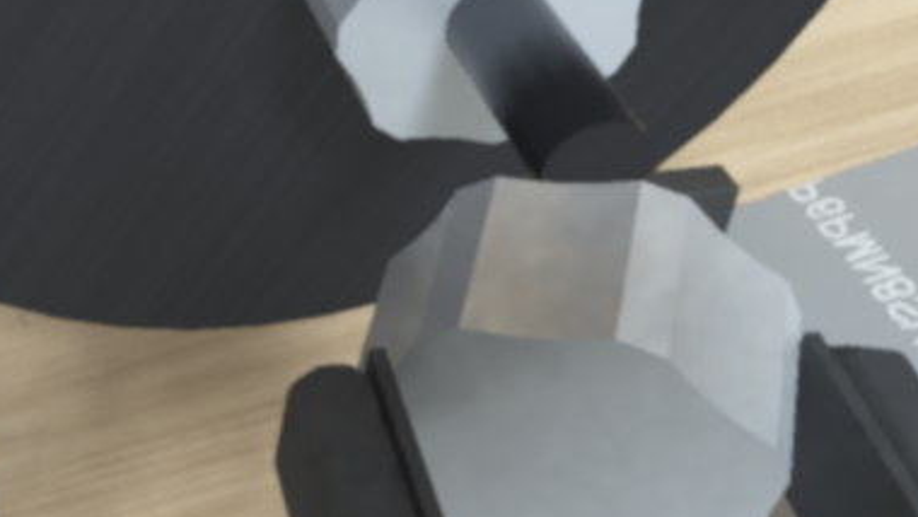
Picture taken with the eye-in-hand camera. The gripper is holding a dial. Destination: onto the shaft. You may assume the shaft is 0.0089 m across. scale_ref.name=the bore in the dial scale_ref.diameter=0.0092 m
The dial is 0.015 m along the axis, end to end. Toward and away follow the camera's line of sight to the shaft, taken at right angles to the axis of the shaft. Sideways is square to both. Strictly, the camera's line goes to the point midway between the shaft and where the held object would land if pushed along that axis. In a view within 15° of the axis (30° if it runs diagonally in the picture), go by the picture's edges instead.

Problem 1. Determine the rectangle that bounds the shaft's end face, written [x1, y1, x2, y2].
[540, 122, 654, 212]
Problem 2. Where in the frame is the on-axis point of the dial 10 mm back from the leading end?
[563, 416]
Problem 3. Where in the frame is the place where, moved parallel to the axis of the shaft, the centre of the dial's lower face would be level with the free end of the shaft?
[519, 209]
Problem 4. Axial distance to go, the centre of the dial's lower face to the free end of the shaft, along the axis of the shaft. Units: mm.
12.0 mm
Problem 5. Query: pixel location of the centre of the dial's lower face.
[583, 313]
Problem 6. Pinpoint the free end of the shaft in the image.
[597, 168]
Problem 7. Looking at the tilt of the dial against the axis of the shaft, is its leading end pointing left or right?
right
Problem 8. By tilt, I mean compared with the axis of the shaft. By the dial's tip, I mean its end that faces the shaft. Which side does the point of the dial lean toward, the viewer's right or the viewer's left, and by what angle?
The viewer's right, 26.9°
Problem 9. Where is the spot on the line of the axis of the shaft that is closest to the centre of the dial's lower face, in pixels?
[668, 271]
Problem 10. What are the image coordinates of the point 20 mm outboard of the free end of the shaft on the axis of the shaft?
[722, 349]
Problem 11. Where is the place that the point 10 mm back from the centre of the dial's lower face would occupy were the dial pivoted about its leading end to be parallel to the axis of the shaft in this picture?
[644, 414]
